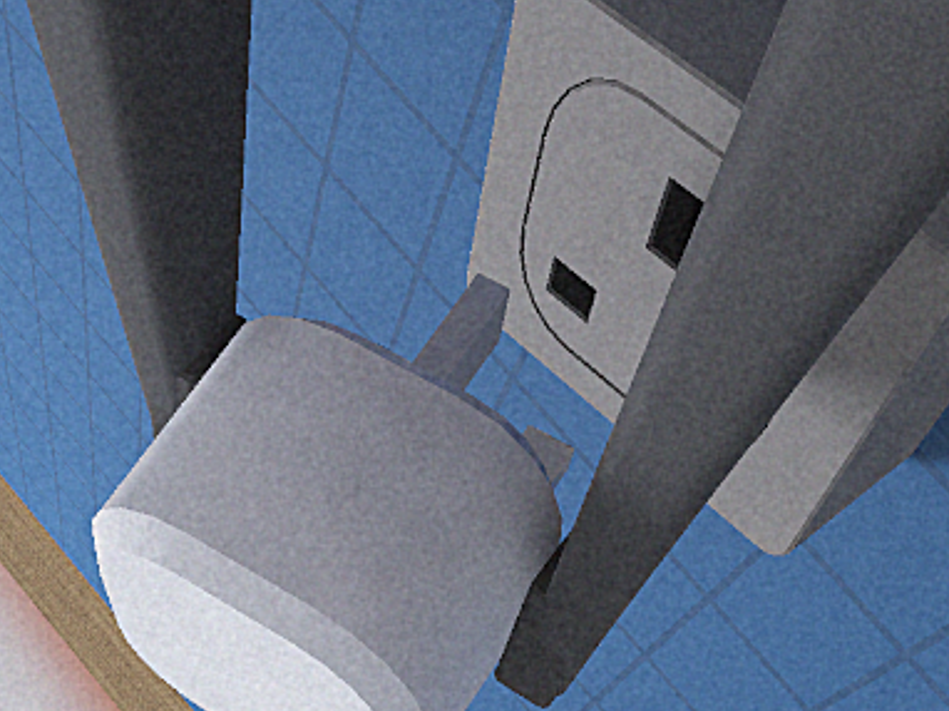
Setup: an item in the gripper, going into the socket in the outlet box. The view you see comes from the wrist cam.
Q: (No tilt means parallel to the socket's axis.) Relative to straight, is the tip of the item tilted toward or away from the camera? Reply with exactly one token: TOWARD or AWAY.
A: AWAY
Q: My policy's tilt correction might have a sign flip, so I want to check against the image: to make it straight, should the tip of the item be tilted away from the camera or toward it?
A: The tip should be tilted toward the camera.
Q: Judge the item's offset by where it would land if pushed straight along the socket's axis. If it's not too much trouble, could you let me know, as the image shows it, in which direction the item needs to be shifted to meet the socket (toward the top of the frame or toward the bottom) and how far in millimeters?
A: Toward the bottom of the frame, 5 mm
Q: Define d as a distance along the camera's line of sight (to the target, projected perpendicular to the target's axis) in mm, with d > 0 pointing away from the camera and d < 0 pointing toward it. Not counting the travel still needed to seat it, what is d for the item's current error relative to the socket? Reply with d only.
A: 2
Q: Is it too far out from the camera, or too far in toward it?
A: Too far out from the camera, 2 mm.
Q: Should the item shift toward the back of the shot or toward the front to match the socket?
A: Toward the front
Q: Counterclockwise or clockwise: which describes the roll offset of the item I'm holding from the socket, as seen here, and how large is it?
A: Clockwise, 3°.
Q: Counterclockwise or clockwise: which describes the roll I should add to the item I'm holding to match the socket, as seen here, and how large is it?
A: Counterclockwise, 3°.
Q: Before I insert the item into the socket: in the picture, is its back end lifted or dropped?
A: Dropped
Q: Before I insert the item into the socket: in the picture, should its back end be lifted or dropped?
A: Lifted
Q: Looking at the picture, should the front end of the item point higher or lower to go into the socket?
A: lower
